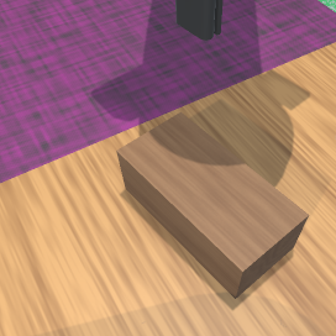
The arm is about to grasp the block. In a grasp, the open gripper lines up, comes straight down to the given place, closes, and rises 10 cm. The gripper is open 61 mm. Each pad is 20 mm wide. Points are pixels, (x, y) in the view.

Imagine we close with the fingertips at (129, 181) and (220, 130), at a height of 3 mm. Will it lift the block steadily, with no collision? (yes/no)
no
